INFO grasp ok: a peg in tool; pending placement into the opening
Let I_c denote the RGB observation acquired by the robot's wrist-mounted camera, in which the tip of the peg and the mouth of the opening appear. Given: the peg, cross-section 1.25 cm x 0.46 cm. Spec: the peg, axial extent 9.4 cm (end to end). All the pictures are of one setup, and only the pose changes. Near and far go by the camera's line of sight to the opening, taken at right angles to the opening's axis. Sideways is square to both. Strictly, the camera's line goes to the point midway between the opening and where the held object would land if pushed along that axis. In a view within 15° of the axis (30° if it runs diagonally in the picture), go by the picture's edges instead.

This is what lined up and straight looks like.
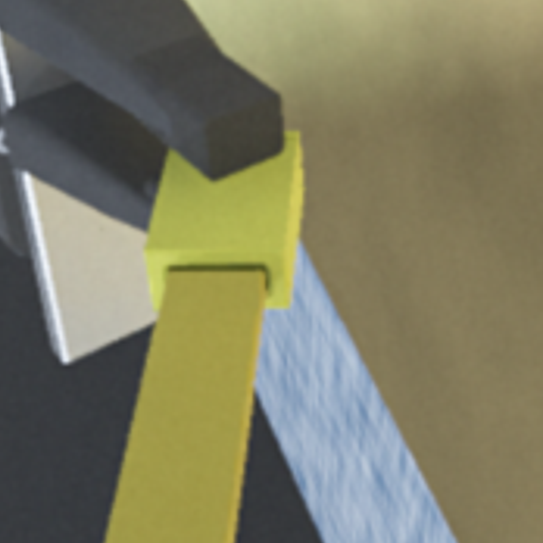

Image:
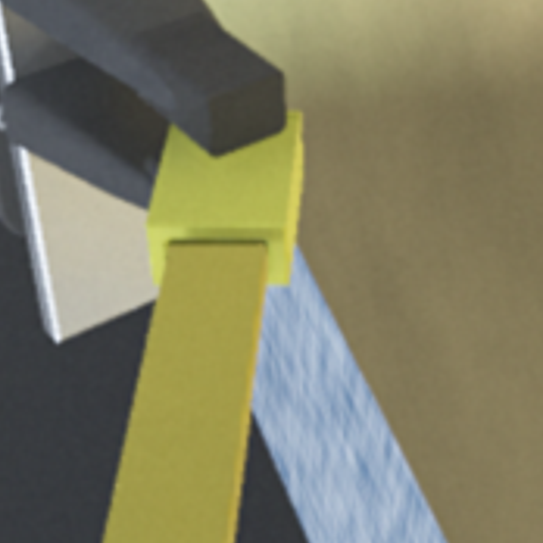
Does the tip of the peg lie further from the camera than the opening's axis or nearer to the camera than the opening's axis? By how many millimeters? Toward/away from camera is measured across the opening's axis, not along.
2 mm nearer

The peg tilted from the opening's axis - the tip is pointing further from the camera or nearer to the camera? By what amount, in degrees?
3.5° nearer
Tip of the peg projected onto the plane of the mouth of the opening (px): (221, 242)
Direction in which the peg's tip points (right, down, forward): [0.02, -0.61, 0.79]

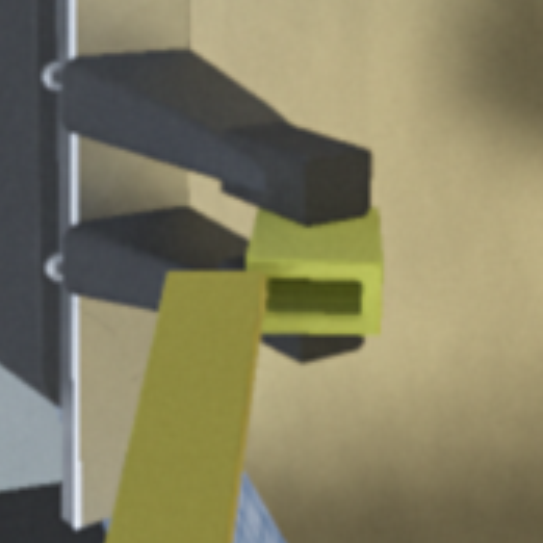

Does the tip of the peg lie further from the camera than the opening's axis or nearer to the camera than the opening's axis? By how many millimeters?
0 mm

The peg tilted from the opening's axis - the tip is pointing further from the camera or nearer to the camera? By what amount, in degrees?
20.5° nearer
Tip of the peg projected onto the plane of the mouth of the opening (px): (218, 278)
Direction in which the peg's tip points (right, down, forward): [0.01, -0.56, 0.83]

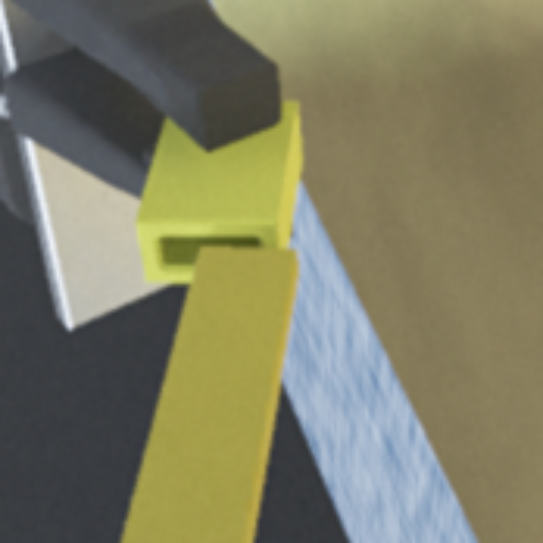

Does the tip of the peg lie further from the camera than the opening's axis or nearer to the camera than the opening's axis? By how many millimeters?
1 mm nearer

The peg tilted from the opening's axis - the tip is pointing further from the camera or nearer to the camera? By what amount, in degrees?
2.0° nearer
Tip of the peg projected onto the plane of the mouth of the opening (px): (251, 254)
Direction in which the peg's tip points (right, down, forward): [0.06, -0.61, 0.79]

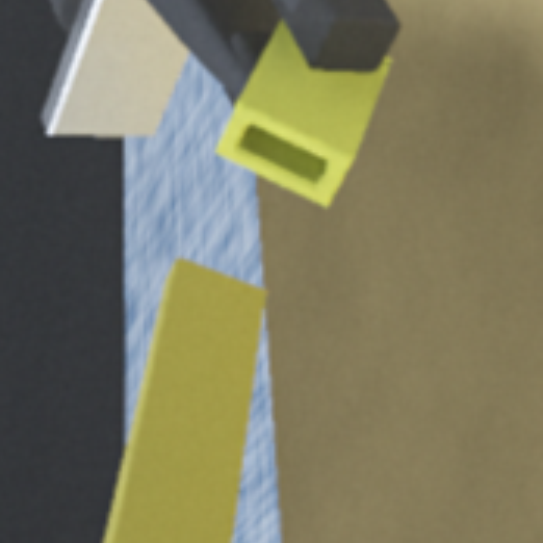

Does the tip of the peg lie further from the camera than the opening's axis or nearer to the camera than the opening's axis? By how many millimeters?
4 mm further

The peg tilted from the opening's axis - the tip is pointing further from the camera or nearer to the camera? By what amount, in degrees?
4.8° further
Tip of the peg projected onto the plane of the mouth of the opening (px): (268, 172)
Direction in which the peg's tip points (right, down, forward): [0.01, -0.56, 0.83]

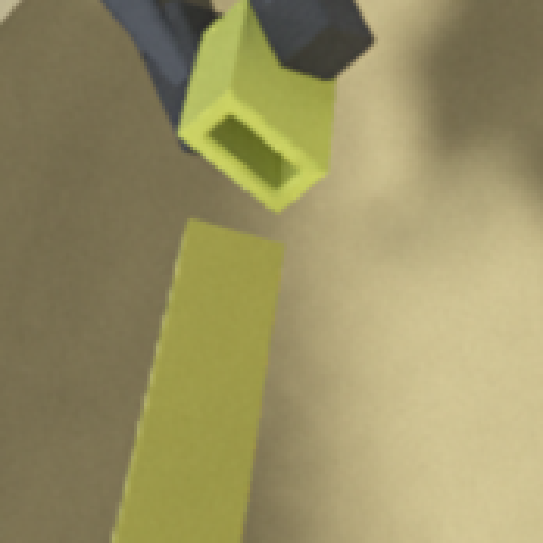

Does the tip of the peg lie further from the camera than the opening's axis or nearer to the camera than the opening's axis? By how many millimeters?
4 mm further

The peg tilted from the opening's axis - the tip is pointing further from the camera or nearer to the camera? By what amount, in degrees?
5.6° nearer
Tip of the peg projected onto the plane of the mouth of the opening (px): (245, 176)
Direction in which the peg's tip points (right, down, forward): [0.04, -0.64, 0.77]

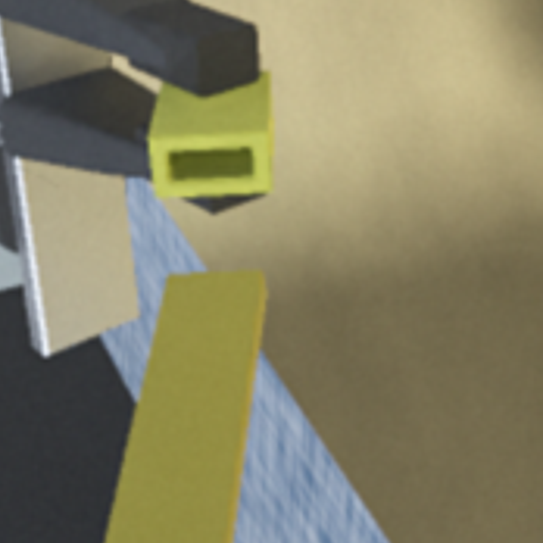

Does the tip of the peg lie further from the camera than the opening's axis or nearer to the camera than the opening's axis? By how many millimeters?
1 mm further

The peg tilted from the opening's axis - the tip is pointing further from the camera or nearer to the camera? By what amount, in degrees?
11.2° nearer
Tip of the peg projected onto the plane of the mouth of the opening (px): (227, 172)
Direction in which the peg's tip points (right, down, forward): [0.01, -0.56, 0.83]
